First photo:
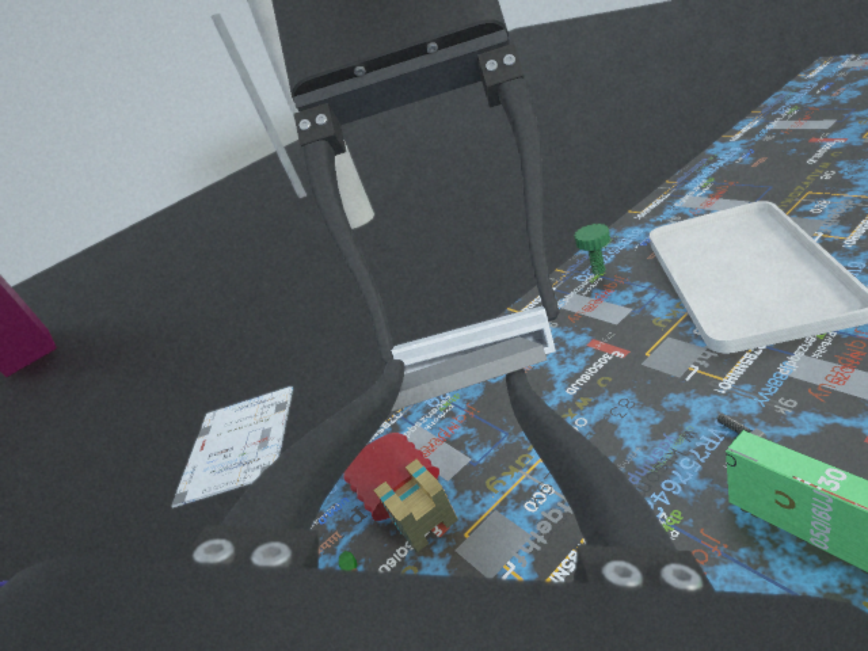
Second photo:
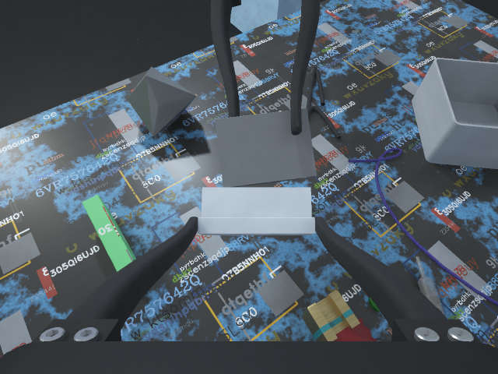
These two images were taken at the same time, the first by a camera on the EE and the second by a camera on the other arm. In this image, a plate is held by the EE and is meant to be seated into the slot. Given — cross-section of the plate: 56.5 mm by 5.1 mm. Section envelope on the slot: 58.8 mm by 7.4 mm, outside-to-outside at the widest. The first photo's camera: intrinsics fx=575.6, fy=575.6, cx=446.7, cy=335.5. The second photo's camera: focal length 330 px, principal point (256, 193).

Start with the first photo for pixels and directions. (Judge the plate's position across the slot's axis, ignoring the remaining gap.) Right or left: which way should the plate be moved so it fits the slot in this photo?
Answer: right
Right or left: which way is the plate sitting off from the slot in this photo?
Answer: left
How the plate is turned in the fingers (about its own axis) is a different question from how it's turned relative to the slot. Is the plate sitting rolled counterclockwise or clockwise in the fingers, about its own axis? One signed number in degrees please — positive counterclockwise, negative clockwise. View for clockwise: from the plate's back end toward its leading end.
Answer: 21
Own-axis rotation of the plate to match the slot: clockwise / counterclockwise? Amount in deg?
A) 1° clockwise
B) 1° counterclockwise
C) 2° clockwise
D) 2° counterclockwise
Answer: C
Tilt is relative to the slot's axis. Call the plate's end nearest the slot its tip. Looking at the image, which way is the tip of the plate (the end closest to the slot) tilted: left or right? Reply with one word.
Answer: left
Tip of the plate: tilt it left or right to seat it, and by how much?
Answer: Right by 5°
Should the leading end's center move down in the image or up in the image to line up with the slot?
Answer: Up
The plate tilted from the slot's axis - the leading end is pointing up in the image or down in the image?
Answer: Down
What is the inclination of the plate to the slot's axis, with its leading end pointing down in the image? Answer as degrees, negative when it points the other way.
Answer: 9
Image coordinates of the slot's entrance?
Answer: (472, 357)
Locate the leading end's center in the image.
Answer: (451, 365)
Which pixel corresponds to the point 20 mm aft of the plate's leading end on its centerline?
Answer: (455, 372)
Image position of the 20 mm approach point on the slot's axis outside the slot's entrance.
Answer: (472, 371)
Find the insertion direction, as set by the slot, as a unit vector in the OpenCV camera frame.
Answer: [0.04, -0.21, 0.98]
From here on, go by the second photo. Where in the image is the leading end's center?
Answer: (270, 182)
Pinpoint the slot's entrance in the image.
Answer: (256, 189)
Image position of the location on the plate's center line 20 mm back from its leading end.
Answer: (265, 150)
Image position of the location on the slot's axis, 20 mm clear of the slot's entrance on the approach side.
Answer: (256, 157)
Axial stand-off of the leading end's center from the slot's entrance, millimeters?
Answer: 4.2 mm
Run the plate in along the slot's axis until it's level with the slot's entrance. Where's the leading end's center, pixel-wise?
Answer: (270, 189)
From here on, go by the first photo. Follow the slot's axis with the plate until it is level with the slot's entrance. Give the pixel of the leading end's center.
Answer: (451, 363)
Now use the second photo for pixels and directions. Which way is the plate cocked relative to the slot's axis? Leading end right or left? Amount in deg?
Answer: 7° right
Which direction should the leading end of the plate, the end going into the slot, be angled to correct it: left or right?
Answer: left
